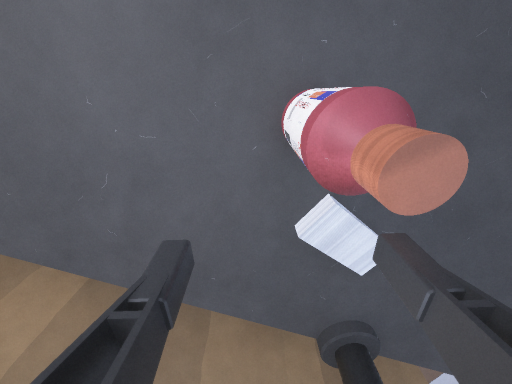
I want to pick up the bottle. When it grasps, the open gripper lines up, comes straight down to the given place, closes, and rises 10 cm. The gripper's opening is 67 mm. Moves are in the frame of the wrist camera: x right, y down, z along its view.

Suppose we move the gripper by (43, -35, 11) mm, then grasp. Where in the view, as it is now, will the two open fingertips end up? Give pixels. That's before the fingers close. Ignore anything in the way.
(303, 162) and (462, 157)

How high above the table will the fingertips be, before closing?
123 mm

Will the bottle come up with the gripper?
Yes

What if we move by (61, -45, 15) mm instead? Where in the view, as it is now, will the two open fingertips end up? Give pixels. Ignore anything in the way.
(343, 139) and (495, 135)

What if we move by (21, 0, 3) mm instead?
(249, 250) and (424, 245)

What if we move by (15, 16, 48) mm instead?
(242, 257) and (355, 253)

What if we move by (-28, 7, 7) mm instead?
(128, 266) and (295, 261)

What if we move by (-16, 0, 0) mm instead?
(150, 252) and (331, 247)

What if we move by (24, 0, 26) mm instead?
(257, 237) and (394, 233)

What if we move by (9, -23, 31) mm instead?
(229, 191) and (359, 187)
